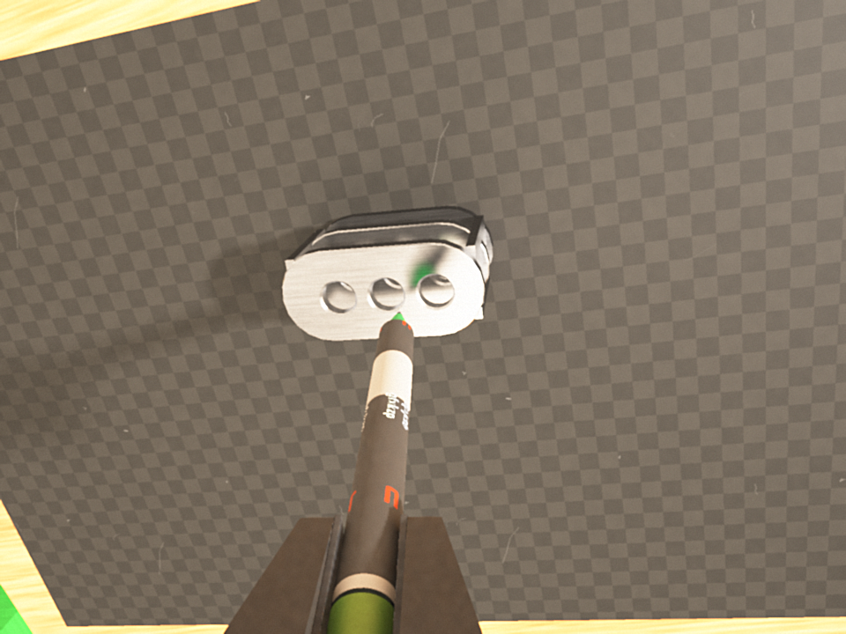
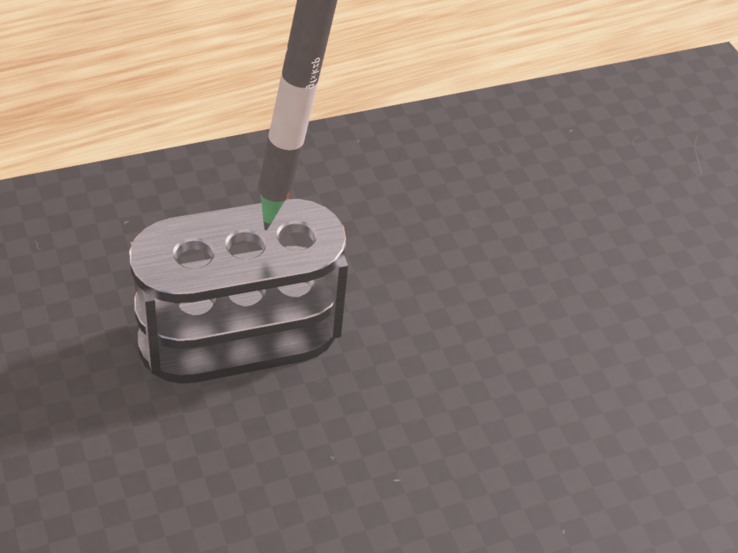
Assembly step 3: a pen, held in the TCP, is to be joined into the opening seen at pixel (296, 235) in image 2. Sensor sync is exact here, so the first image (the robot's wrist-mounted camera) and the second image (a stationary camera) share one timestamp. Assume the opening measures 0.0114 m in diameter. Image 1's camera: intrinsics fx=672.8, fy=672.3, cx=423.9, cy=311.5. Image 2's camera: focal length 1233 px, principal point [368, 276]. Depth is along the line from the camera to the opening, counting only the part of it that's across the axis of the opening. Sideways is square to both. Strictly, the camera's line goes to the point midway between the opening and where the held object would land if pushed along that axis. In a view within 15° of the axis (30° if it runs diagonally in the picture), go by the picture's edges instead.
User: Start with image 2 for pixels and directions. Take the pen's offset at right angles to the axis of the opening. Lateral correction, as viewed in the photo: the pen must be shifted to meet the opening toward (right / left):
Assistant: Right
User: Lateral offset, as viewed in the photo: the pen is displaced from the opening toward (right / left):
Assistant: Left
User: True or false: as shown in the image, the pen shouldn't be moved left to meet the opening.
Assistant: True
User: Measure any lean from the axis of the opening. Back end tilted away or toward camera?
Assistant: away
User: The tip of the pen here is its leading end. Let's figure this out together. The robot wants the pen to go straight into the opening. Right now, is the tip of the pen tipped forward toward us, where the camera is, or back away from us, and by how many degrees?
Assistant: Forward toward us, 2 degrees.
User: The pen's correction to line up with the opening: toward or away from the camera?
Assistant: Away
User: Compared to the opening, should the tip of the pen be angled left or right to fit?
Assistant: Right.
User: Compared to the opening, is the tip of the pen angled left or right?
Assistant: Left.
